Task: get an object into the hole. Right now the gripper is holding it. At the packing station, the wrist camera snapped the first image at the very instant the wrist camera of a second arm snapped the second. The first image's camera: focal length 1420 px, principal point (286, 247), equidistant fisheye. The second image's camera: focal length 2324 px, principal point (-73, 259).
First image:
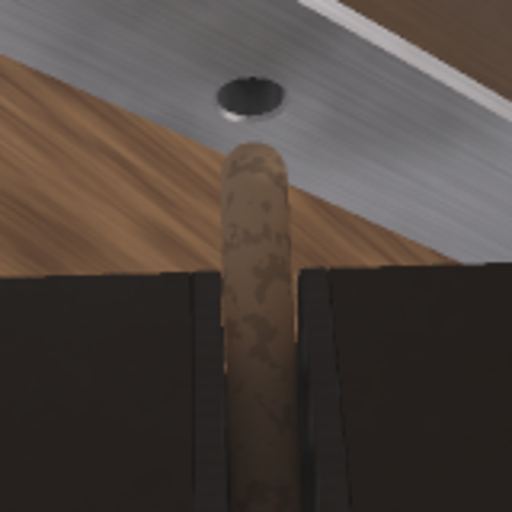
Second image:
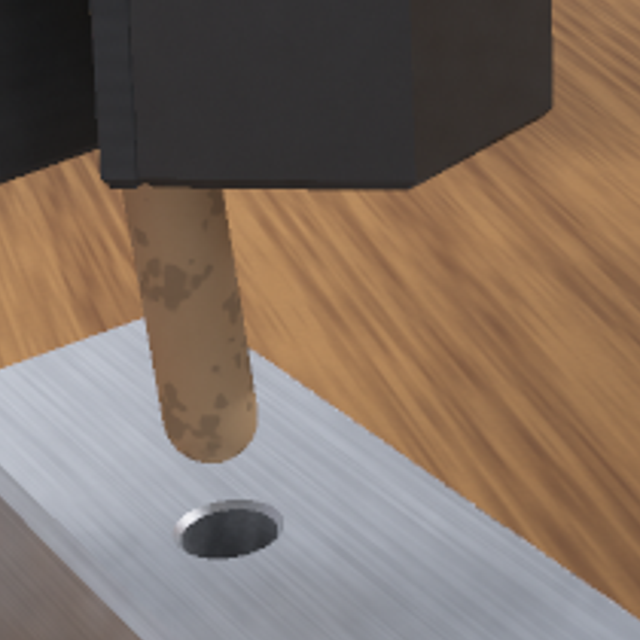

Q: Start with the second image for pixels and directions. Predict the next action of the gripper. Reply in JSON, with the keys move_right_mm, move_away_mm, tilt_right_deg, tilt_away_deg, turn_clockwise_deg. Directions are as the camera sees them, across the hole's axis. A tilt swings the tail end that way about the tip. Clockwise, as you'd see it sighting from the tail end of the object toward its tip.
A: {"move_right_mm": 0.0, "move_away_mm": 0.0, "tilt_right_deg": 0, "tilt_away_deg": 0, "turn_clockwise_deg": 0}
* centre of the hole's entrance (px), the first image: (250, 100)
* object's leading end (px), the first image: (253, 148)
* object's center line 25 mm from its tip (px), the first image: (263, 445)
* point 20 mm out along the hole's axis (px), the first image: (259, 323)
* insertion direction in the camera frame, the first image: [-0.05, -0.87, 0.50]
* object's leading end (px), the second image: (216, 456)
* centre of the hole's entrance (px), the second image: (228, 528)
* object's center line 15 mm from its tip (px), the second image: (175, 206)
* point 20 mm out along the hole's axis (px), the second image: (174, 199)
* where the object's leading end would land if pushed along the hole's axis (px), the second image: (228, 528)
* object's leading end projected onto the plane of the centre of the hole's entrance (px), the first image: (251, 100)
